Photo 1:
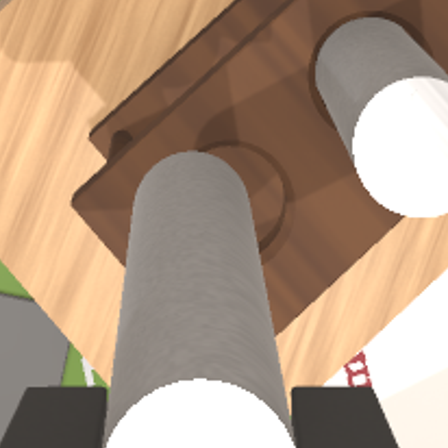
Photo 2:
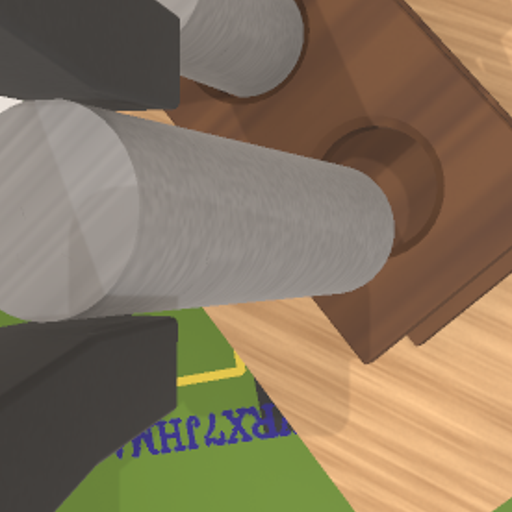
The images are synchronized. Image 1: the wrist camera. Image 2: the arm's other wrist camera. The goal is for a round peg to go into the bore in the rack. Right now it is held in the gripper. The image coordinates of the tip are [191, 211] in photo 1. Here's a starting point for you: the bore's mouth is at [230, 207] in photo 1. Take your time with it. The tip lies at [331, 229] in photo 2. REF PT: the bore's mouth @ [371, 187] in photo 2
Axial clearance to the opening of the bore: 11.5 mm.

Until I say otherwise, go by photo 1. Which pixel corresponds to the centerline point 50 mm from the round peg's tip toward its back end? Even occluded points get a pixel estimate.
[195, 341]
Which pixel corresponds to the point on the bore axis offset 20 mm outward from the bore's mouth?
[235, 251]
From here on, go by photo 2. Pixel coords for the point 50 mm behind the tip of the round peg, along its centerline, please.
[195, 220]
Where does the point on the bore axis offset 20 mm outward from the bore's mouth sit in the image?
[337, 180]
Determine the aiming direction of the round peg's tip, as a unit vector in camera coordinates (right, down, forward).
[0.44, 0.03, 0.90]
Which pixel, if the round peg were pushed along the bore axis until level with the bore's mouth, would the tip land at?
[350, 230]
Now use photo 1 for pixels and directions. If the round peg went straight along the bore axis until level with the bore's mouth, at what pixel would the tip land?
[191, 188]
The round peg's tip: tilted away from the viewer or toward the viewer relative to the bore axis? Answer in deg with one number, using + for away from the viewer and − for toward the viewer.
2
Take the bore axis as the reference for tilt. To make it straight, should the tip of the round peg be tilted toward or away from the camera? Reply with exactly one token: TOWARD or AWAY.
TOWARD
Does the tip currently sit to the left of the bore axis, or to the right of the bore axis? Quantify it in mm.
Left, 7.2 mm
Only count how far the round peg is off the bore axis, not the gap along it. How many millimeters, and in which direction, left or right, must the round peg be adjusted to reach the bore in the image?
7.2 mm, right
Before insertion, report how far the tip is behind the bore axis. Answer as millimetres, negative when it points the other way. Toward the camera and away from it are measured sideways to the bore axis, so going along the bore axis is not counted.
-4.1
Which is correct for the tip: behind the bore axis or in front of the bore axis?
In front
